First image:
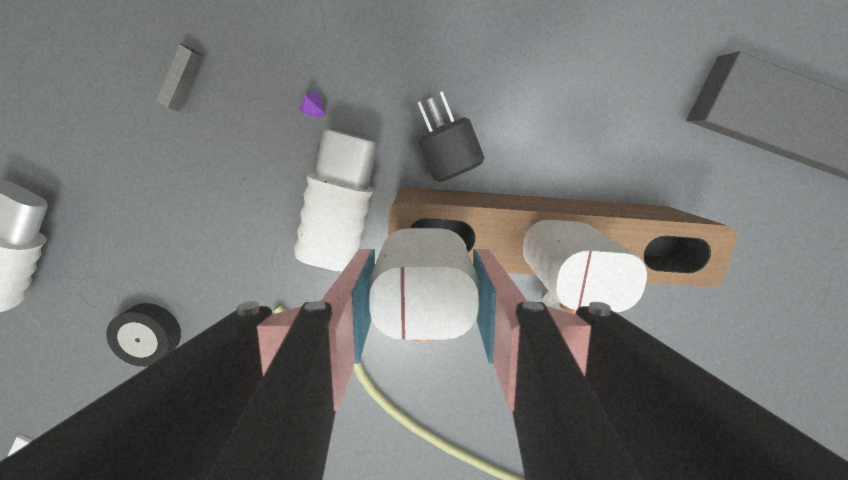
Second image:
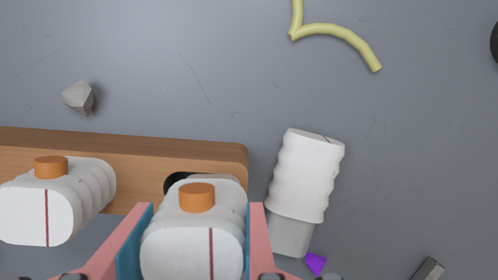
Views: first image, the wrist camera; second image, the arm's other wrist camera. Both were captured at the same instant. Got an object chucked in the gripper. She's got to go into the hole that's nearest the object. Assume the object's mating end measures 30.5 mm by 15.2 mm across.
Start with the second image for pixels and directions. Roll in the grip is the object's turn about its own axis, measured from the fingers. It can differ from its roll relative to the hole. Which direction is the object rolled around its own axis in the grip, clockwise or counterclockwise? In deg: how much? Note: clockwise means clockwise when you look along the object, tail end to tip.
0 degrees

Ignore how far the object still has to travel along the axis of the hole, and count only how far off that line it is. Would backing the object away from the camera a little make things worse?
No

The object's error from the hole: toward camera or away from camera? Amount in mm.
Toward camera, 5.0 mm.

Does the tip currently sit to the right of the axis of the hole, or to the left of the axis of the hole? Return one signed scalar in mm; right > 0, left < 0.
7.6

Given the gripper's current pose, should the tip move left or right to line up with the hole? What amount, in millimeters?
7.6 mm left

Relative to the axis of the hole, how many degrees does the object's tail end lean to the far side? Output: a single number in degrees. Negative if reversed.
1

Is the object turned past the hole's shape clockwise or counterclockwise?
counterclockwise

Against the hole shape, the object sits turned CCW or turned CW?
CCW

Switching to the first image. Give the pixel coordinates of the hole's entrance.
(441, 237)

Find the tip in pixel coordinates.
(423, 242)

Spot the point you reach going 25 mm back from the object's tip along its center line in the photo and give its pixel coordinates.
(423, 257)

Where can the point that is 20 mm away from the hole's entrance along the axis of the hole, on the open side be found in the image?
(443, 249)

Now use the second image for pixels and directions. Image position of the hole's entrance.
(195, 189)

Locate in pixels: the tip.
(212, 187)

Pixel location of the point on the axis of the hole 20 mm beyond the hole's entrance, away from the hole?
(190, 203)

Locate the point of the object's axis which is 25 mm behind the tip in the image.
(207, 205)

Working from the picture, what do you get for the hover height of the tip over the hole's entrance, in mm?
2.0

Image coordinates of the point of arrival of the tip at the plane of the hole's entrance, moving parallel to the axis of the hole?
(212, 185)

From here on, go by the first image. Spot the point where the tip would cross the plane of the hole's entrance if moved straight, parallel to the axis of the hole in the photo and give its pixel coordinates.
(424, 241)
